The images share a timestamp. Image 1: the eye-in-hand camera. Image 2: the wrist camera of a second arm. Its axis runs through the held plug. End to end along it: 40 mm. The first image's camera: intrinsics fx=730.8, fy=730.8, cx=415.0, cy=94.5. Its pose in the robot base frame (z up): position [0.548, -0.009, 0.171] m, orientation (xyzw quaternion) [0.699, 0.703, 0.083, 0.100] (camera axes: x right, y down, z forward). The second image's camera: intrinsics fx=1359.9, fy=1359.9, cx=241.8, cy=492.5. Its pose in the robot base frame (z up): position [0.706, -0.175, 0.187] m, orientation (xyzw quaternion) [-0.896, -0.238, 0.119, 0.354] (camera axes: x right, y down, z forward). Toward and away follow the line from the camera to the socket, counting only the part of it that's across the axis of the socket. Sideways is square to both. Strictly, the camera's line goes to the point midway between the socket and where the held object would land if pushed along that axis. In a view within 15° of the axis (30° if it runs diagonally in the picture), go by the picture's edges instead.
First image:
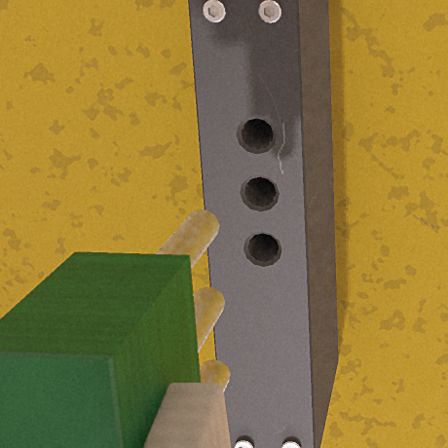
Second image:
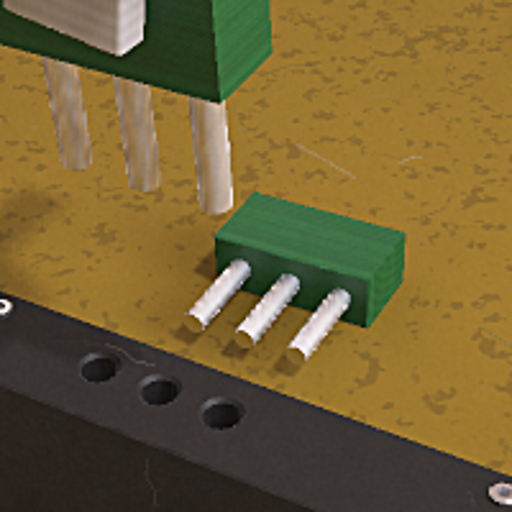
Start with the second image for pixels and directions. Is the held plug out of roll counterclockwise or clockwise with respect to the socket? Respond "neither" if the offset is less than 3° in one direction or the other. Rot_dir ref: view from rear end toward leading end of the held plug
neither

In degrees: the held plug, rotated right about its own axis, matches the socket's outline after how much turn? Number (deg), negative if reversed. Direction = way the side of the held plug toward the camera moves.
0

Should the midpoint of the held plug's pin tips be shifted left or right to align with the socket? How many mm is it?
left, 1.5 mm

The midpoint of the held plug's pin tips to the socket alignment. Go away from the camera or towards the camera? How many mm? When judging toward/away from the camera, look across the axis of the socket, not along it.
towards, 0.9 mm

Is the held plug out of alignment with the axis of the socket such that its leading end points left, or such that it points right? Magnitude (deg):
right, 1°
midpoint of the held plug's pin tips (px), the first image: (209, 301)
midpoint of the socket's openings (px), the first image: (259, 193)
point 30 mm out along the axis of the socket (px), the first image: (215, 267)
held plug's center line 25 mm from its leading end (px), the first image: (134, 419)
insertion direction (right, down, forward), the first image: [0.02, -0.26, 0.97]
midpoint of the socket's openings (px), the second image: (159, 389)
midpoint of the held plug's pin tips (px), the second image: (145, 182)
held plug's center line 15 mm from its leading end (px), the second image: (132, 89)
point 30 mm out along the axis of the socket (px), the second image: (141, 238)
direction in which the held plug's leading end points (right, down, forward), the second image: [0.06, 0.67, 0.74]
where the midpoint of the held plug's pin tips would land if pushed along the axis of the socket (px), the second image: (167, 384)
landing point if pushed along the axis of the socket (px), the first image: (268, 196)

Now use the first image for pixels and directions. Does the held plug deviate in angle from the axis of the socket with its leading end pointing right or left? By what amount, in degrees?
right, 2°
